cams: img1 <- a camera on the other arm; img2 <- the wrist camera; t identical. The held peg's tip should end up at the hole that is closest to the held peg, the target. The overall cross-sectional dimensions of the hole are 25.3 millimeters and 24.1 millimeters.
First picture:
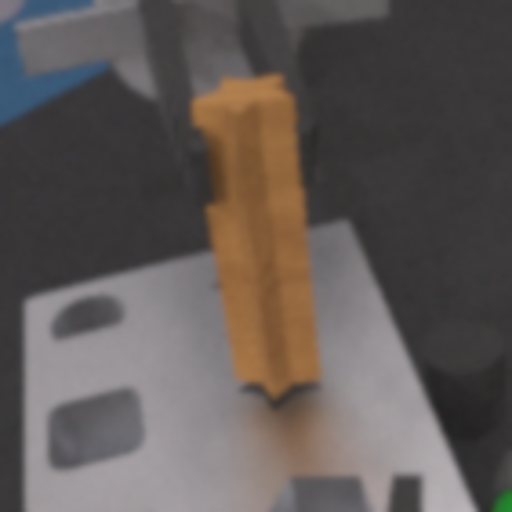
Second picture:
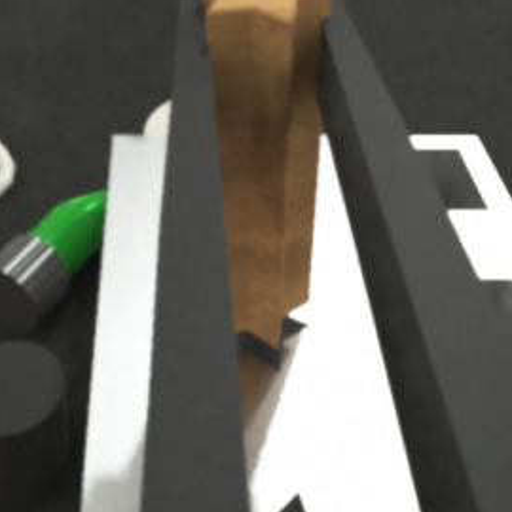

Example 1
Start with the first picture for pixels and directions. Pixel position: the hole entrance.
[281, 380]

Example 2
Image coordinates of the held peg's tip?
[280, 371]

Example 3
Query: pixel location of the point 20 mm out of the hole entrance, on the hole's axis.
[269, 325]

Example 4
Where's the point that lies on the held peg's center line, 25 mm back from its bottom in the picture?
[270, 297]

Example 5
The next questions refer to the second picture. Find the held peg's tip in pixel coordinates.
[255, 306]

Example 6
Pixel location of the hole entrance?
[255, 326]

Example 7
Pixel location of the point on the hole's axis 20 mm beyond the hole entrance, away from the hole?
[261, 261]

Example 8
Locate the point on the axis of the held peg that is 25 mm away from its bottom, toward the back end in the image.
[256, 227]

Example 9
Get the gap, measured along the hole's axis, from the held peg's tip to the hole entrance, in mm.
4

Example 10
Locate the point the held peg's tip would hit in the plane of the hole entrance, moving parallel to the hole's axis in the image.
[253, 320]

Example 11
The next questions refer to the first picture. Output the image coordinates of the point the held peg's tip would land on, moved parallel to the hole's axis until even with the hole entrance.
[283, 383]

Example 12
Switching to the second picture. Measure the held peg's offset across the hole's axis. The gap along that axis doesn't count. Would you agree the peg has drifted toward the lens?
No

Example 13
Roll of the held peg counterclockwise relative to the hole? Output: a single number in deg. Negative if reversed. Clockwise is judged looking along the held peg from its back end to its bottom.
0.0

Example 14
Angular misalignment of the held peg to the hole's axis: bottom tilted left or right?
right

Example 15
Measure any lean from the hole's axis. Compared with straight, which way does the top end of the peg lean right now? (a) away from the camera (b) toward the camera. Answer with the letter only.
b

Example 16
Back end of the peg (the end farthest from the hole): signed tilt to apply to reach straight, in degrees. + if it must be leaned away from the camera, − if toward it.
3.4°

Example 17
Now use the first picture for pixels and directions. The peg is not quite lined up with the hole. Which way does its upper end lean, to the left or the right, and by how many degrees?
To the right, 3.0°
